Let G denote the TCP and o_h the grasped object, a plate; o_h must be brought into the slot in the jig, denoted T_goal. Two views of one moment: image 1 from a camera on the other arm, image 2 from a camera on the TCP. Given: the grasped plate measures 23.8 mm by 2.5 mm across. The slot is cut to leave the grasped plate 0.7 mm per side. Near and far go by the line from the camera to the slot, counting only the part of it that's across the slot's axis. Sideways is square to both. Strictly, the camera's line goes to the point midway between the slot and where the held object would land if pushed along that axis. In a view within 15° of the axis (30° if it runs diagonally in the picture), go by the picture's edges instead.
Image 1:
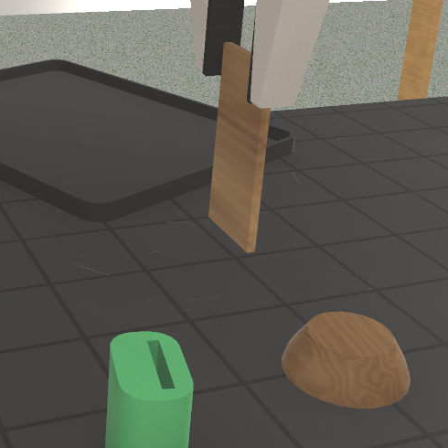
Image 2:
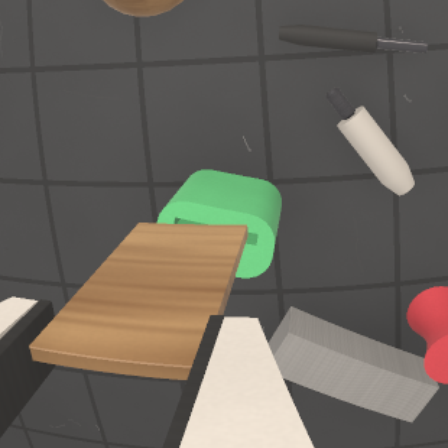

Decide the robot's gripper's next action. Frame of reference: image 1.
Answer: Turn the plate 12° clockwise, as seen from its rear end. Shift the plate 16.8 mm left and 4.4 mm towards the camera. Then slide it straight in.
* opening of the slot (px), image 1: (160, 363)
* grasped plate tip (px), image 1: (230, 234)
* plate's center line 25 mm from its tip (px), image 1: (238, 150)
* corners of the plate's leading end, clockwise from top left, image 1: (208, 217), (216, 216), (254, 252), (246, 253)
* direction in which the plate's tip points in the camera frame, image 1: [-0.04, 0.94, 0.35]
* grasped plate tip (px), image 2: (192, 229)
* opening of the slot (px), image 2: (215, 231)
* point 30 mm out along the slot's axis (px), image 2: (194, 275)
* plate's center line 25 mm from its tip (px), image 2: (162, 279)
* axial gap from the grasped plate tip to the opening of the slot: 41.8 mm
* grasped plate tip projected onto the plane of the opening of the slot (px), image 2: (223, 177)
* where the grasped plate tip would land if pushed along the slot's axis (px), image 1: (218, 361)
